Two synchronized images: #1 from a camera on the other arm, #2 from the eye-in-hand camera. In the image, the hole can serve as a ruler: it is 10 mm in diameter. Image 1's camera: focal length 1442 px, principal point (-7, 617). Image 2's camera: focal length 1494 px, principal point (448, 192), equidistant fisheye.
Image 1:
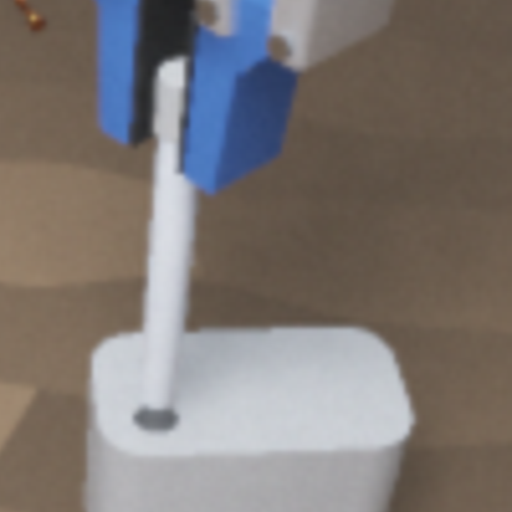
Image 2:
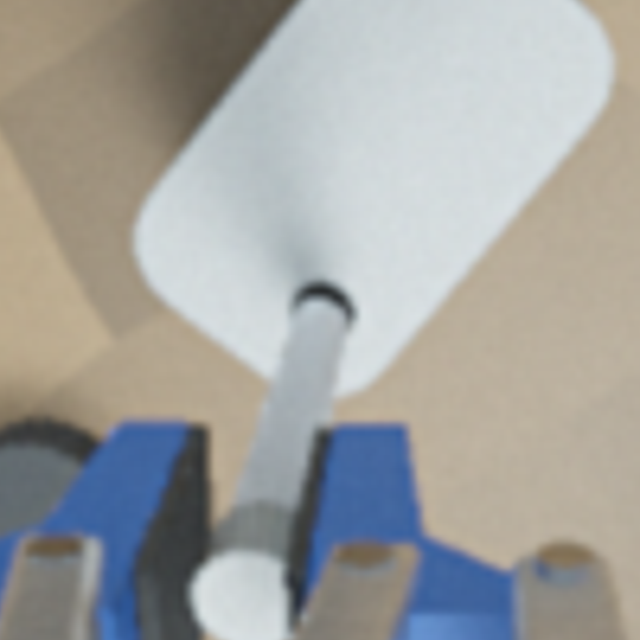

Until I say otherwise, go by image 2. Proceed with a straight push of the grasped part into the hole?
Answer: Yes. It's lined up and straight, so push it straight in.
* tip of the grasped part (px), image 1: (158, 397)
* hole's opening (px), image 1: (156, 418)
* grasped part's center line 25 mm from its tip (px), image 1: (166, 306)
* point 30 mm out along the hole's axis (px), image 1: (166, 310)
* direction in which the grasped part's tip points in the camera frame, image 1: [0.02, 0.64, 0.77]
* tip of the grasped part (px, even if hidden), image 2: (319, 326)
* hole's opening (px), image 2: (322, 313)
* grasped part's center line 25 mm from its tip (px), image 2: (302, 393)
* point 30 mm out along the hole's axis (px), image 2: (303, 389)
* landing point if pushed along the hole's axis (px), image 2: (322, 313)
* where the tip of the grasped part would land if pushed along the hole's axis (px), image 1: (156, 418)
